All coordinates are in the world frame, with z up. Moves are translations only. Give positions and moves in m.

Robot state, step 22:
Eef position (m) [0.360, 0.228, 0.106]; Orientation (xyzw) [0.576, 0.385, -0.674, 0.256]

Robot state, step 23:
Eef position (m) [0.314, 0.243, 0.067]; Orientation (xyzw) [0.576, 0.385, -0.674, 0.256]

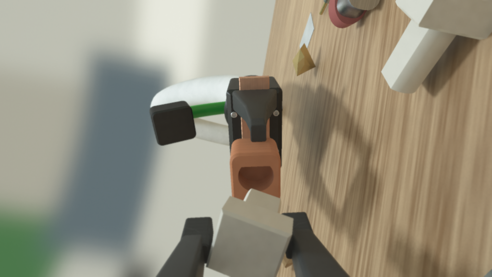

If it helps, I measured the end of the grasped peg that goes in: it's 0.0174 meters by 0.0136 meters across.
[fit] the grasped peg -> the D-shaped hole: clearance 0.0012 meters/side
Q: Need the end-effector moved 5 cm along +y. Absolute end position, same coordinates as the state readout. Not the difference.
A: [0.314, 0.293, 0.067]
